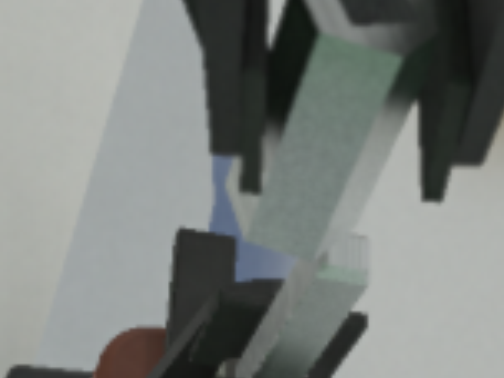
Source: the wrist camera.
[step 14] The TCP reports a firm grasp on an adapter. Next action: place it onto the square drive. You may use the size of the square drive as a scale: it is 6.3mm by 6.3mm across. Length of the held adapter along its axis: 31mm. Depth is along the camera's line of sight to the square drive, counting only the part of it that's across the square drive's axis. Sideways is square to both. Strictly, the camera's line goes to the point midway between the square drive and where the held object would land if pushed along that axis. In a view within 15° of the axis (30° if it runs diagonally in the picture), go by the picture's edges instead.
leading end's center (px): [289, 207]
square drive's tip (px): [345, 251]
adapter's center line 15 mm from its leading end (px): [325, 116]
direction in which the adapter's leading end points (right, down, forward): [-0.18, 0.64, 0.75]
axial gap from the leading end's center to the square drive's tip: 4.2 mm
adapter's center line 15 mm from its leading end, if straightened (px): [331, 128]
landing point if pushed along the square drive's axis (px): [279, 227]
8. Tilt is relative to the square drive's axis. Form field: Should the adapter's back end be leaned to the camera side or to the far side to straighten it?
The back end should be leaned 4° to the camera side.
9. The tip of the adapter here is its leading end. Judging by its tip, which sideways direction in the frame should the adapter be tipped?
Left
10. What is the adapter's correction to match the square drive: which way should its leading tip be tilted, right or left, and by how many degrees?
Left, 4 degrees
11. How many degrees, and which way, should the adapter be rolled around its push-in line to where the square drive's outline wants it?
18° clockwise.
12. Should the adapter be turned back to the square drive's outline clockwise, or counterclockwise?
clockwise
